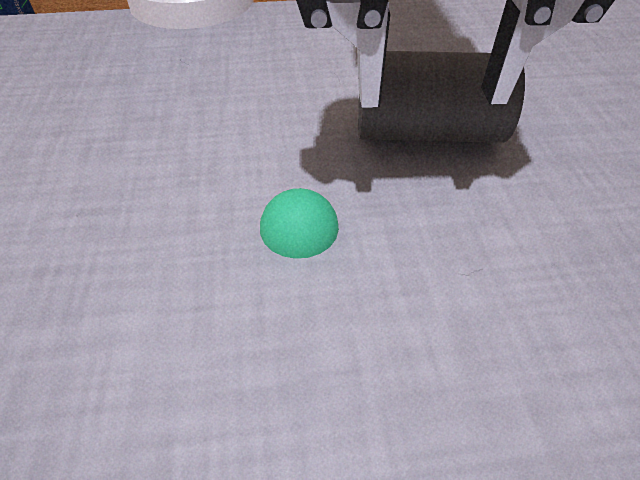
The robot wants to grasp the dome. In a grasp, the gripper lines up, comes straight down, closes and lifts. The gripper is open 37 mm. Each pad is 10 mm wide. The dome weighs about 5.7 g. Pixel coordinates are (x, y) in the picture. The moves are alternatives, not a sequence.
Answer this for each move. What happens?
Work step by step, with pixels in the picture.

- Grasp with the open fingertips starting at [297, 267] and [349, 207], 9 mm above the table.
Way in: clear.
The fingers overlap it by 4 mm from their tips.
They only catch its edge, so the first finger pushes it aside.
Answer: A finger catches its edge, and pushes it aside.

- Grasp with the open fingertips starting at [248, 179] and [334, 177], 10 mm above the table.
Way in: clear.
Between the pads: nothing. They close 2 mm to the side of it.
Answer: The fingers miss it, and close on air.
